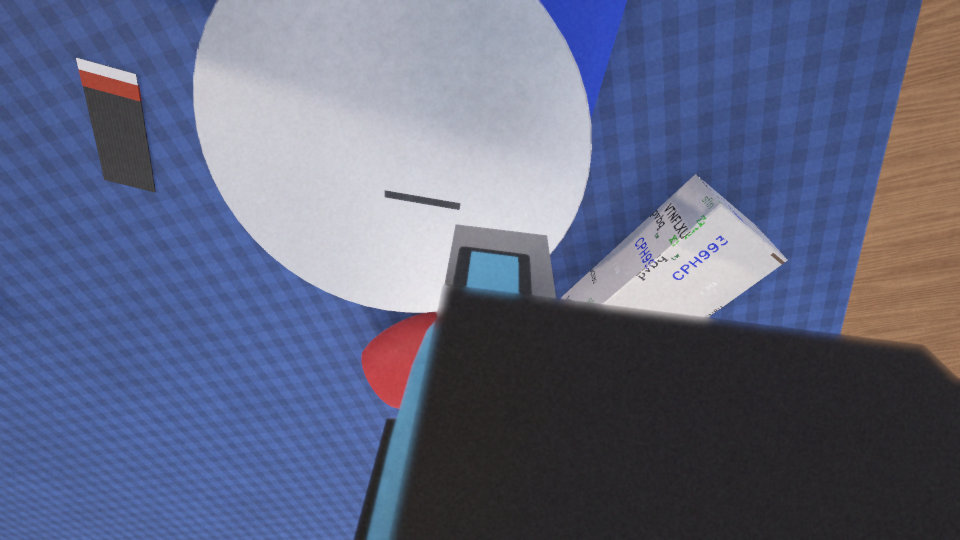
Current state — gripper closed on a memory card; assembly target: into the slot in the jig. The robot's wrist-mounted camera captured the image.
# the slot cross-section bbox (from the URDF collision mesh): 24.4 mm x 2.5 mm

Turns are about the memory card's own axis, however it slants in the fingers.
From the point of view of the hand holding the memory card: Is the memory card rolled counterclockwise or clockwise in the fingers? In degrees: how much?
0 deg

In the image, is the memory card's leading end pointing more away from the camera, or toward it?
Away
